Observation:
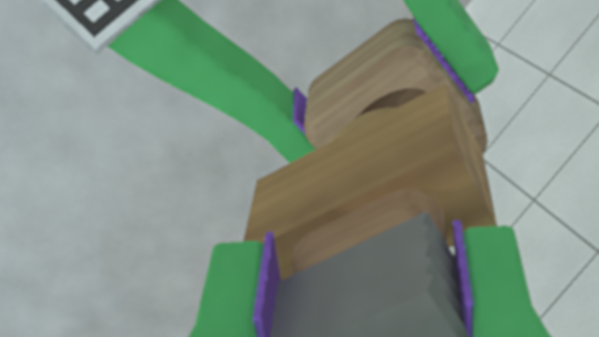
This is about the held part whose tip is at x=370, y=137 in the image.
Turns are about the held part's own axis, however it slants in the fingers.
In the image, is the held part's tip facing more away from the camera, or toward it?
Away

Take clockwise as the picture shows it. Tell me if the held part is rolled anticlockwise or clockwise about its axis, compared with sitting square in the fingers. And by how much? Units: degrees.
Anticlockwise, 25.4°

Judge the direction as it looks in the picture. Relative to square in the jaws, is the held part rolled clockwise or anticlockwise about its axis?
Anticlockwise

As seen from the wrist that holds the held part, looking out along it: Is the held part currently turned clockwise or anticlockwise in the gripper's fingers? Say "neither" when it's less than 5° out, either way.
Anticlockwise
